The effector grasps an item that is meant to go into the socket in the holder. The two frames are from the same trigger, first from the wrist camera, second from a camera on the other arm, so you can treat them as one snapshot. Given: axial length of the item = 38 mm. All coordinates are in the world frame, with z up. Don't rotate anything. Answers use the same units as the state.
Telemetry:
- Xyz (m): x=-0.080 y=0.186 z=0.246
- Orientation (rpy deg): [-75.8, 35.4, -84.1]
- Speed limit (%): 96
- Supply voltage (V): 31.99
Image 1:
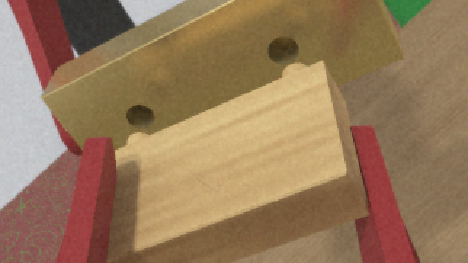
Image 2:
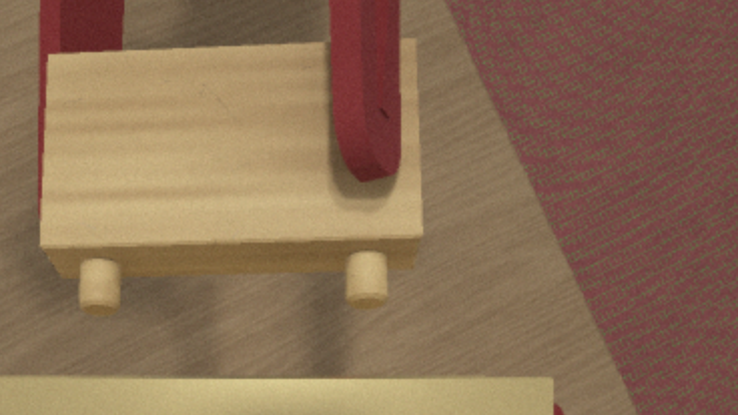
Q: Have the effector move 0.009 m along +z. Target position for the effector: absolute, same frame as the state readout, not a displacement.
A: x=-0.080 y=0.186 z=0.255
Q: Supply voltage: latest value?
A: 31.99 V
